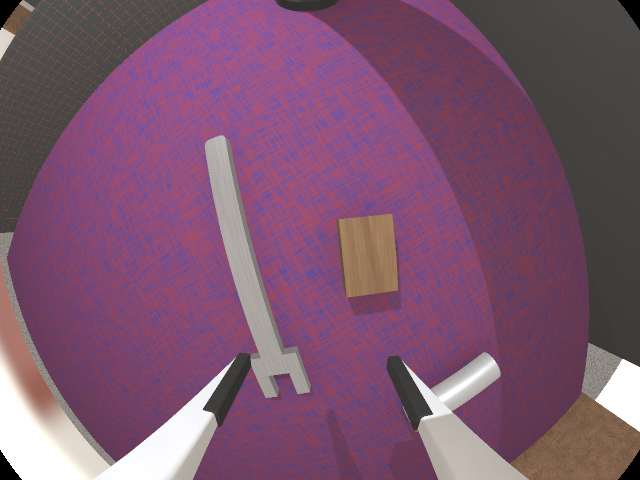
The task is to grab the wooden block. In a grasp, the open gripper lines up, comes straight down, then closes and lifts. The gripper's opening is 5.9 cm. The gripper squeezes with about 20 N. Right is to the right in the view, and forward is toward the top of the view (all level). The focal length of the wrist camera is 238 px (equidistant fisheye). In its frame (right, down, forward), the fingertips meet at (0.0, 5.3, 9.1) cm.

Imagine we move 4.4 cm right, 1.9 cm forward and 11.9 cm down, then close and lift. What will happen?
It's held firmly, and lifts cleanly.

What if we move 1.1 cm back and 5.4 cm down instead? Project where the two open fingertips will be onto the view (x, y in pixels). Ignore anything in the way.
(274, 332) and (364, 333)

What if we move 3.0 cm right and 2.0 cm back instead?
(320, 397) and (439, 387)

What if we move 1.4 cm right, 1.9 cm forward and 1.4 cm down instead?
(285, 310) and (410, 309)

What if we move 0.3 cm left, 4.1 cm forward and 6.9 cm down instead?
(271, 251) and (359, 252)

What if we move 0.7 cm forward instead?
(249, 345) and (388, 348)

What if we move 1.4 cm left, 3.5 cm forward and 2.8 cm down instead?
(235, 269) and (351, 272)

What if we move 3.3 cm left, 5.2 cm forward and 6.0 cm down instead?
(225, 234) and (314, 236)

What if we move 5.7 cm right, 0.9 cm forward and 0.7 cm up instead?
(388, 351) and (501, 334)
